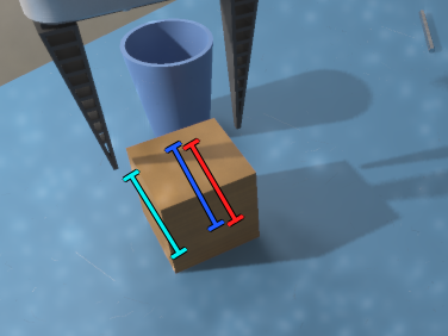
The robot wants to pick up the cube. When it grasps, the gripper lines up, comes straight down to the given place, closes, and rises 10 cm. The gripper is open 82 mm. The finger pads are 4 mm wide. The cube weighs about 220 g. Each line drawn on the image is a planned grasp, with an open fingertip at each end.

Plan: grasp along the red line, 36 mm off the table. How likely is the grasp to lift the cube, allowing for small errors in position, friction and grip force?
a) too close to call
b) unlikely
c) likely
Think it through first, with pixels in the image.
Open fingertips: [191, 144] and [235, 220]
Way in: clear.
The fingers overlap it by 27 mm from their tips.
Width at the pads: 62 mm
Once gripped, the pads press on it head-on.
Weight: about 220 g
Center of mass: [195, 194], 13 mm horizontally from the middle of where it's gripped
The pads can hold that.
Answer: c
